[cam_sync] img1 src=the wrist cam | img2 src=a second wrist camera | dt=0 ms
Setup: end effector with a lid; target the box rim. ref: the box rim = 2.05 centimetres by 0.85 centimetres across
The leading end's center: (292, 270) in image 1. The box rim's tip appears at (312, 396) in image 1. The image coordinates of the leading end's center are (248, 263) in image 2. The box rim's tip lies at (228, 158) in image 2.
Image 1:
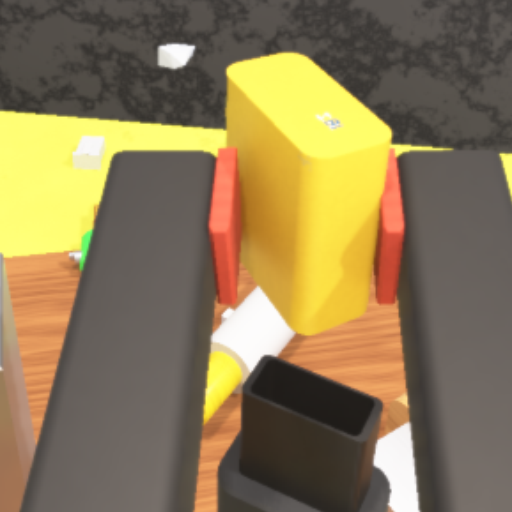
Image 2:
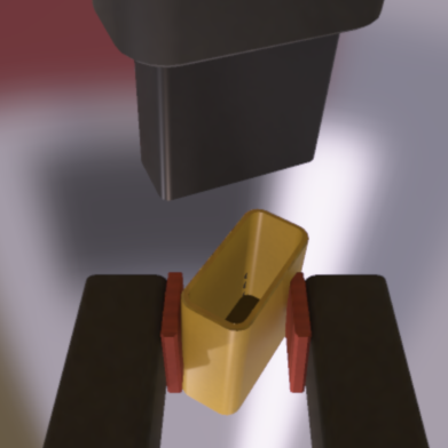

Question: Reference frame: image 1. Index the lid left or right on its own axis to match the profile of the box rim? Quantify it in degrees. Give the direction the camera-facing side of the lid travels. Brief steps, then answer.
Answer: Across its leading end, its midline runs from (255, 283) to (328, 257)
Matched to the box rim, that would run from (273, 296) to (310, 245)
So it's rolled about 35° left
=> Right, 35°
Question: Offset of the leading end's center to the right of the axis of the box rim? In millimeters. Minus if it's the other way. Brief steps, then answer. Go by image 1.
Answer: Leading end at (292, 270), box rim at (312, 396)
Gap along the axis ≈ 23.3 mm
Pushed straight on, it lands at (284, 384)
Its miss has a component of 28.7 px left
Scale that way ≈ 6.59 px/mm
Offset = 28.7 / 6.59 = 4.4 mm
=> -4.4
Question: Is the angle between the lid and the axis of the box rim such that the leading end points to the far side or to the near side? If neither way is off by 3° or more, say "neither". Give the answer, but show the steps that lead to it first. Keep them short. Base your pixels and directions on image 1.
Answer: If it were straight, the lid would be seen about 48° from end-on
It's seen about 48° from end-on
Its back end leans 48 - 48 = 0°
=> neither
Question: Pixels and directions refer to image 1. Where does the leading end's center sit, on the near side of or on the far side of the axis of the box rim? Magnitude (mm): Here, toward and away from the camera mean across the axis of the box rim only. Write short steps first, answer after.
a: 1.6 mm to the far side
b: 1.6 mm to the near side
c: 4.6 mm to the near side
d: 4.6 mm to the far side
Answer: Image 1: leading end at (292, 270), box rim at (312, 396)
Image 2: leading end at (248, 263), box rim at (228, 158)
Let g be the gap along the axis, d the offset away from image 1's camera, and s the offset to the right in image 1
s ≈ -4.4 mm
In image 1 it looks 16.1 mm out along the axis: 0.64 g + 0.77 d + 0.02 s = 16.1
In image 2 it looks 15.9 mm out along the axis: 0.74 g - 0.66 d + 0.07 s = 15.9
Solving: g = 23.3 mm, d = 1.6 mm
=> a
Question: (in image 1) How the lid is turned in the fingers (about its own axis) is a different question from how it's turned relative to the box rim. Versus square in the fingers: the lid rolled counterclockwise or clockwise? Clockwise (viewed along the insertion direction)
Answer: Counterclockwise
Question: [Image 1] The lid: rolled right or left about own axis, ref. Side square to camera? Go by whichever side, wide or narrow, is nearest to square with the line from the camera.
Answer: Right
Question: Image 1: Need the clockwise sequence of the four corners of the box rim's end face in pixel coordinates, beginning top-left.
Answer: (264, 352), (385, 401), (365, 444), (238, 390)
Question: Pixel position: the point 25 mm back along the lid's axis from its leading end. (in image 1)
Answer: (303, 117)
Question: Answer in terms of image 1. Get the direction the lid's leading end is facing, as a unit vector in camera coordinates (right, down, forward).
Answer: [-0.06, 0.85, 0.52]
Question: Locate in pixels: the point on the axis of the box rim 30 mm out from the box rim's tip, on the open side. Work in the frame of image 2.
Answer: (218, 298)
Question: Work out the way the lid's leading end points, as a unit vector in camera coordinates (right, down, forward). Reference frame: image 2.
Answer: [0.06, -0.64, -0.76]
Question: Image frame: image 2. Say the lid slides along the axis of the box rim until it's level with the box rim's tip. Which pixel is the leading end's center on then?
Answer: (262, 148)
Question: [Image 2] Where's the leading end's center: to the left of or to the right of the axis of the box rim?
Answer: Right
